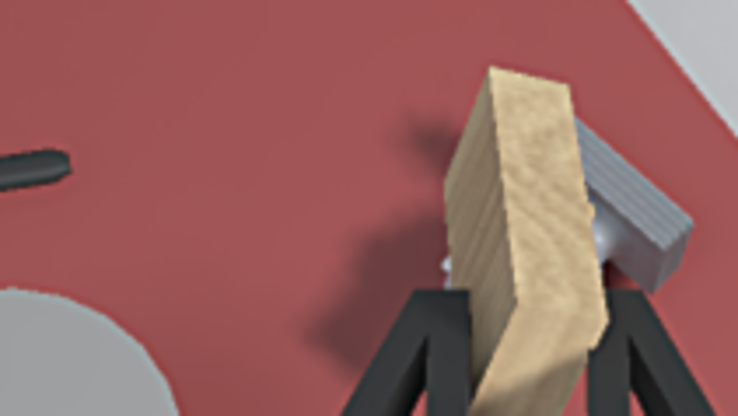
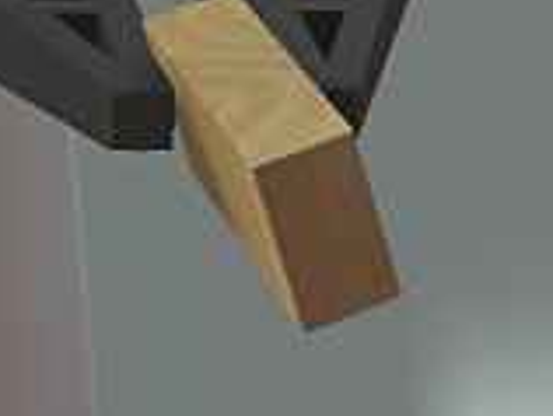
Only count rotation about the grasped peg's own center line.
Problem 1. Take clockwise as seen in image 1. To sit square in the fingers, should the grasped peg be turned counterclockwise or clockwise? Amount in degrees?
Counterclockwise, 19°
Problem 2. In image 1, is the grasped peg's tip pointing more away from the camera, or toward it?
Away
